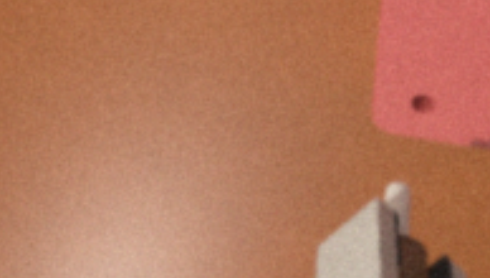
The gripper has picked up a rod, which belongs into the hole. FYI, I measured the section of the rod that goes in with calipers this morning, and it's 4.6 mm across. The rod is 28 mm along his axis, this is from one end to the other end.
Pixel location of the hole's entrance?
x=423, y=104
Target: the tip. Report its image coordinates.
x=398, y=191
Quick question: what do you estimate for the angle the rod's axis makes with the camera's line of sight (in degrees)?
43.7
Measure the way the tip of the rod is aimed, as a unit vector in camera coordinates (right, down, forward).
[0.05, -0.67, 0.74]
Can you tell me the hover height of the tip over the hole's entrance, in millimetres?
27
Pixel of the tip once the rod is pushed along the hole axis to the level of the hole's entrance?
x=417, y=99
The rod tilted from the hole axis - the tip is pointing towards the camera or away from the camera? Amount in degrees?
Unclear from this view: probably between 21.0° towards and 13.0° away. A closer look or another angle would help.
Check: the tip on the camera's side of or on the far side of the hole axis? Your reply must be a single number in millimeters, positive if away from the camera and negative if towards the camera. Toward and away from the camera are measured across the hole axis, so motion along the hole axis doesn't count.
-1
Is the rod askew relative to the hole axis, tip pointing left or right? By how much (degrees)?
6.1° left
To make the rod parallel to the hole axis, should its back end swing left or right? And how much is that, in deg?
6.1° left
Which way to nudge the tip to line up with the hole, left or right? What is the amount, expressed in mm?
1 mm right
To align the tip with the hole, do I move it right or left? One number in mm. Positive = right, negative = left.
+1
